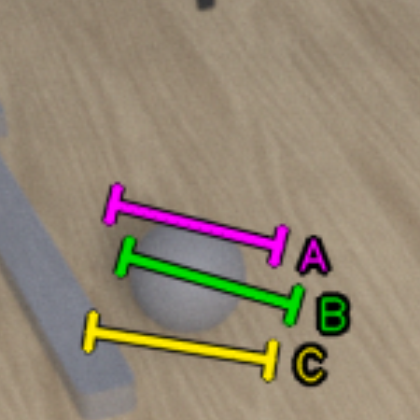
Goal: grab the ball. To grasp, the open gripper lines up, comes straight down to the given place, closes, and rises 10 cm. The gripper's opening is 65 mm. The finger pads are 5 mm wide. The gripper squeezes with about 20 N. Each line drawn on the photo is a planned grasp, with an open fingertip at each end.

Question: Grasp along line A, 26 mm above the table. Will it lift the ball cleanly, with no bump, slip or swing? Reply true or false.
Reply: false
